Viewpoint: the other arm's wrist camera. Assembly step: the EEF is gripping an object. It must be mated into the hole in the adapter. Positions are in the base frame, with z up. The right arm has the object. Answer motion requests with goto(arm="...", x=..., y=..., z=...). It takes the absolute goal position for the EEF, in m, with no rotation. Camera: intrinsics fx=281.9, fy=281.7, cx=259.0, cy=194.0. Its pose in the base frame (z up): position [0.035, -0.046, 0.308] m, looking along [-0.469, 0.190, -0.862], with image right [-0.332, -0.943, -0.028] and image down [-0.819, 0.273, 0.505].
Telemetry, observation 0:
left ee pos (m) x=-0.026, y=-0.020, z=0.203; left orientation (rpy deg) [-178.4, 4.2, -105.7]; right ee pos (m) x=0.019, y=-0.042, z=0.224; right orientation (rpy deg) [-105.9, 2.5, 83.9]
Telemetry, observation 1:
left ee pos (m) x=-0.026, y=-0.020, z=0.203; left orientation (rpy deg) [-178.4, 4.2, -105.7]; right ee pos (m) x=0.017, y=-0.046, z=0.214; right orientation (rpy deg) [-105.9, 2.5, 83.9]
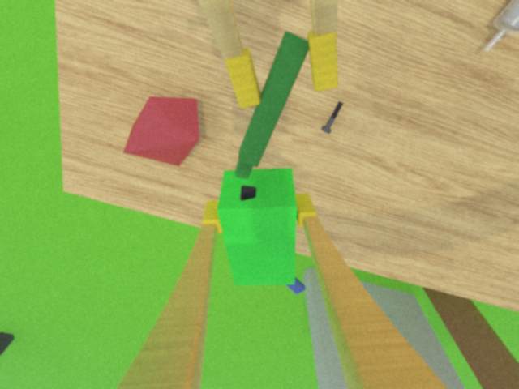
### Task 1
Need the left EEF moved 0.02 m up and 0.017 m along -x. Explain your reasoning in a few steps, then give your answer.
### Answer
Now at x=-0.026, y=-0.020, z=0.203
Move by x=-0.017, y=0.000, z=0.020
x: -0.026 - 0.017 = -0.043
y: -0.020 + 0.000 = -0.020
z: 0.203 + 0.020 = 0.223
So: goto(arm="left", x=-0.043, y=-0.020, z=0.223)

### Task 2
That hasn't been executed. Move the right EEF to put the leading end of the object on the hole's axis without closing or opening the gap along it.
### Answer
goto(arm="right", x=0.017, y=-0.048, z=0.214)
